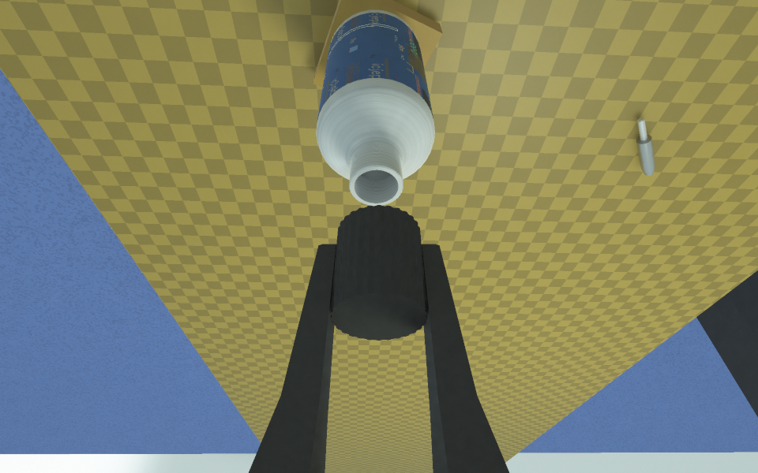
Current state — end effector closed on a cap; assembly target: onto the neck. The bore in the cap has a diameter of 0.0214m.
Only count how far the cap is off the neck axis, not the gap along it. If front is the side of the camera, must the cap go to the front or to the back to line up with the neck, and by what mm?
To the back, 4.2 mm.
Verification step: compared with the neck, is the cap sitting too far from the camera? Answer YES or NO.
NO
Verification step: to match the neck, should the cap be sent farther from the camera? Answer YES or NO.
YES
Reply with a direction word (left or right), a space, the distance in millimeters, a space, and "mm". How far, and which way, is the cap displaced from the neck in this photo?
right 0.7 mm
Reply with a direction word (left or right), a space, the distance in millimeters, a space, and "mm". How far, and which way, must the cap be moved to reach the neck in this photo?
left 0.7 mm
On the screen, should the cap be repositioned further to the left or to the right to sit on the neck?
It should be repositioned further to the left.
